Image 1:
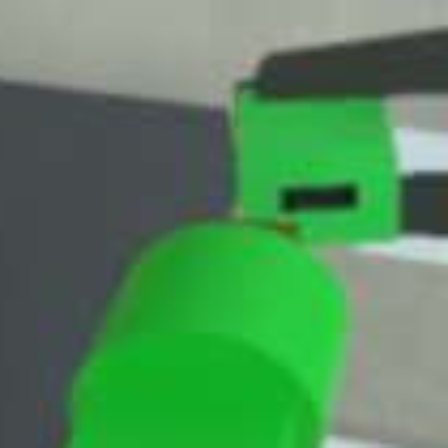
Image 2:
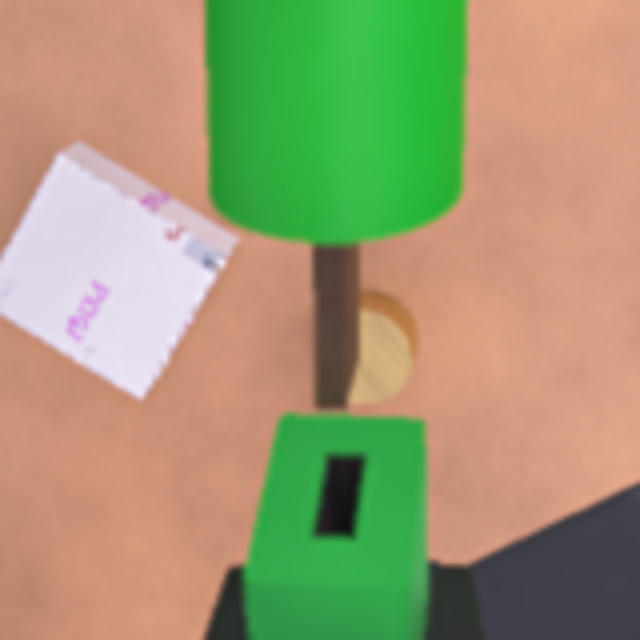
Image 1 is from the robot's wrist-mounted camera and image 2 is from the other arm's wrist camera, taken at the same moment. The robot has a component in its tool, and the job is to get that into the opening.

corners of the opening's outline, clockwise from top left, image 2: [326, 452], [367, 454], [355, 539], [311, 537]
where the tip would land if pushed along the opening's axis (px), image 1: [263, 206]
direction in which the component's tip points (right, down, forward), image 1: [0.19, -0.33, 0.92]
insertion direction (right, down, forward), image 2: [0.01, 0.87, 0.49]
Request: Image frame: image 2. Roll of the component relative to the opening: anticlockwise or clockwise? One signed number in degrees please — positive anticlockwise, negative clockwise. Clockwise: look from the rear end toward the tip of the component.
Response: -1
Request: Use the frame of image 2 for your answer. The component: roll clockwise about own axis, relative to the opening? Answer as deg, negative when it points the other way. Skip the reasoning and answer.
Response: 1
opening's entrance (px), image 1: [318, 198]
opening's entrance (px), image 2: [340, 494]
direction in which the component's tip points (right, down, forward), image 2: [-0.02, 0.95, 0.30]
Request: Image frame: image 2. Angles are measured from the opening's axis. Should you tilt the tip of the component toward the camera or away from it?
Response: away
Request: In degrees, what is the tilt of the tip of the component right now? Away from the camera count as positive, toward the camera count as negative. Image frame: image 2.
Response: -12°
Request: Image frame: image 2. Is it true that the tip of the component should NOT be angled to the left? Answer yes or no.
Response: yes
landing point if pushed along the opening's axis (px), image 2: [340, 437]
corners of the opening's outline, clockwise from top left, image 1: [278, 187], [358, 183], [358, 209], [279, 213]
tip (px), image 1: [265, 230]
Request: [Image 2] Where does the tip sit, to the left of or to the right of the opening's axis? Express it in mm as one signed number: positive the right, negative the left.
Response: 0.3
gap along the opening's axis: 6.4 mm
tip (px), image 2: [337, 384]
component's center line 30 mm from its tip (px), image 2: [337, 73]
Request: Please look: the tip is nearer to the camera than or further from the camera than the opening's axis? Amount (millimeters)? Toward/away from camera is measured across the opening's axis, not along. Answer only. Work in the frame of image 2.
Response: further, 7.4 mm
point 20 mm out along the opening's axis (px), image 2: [330, 317]
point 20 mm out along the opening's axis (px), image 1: [330, 275]
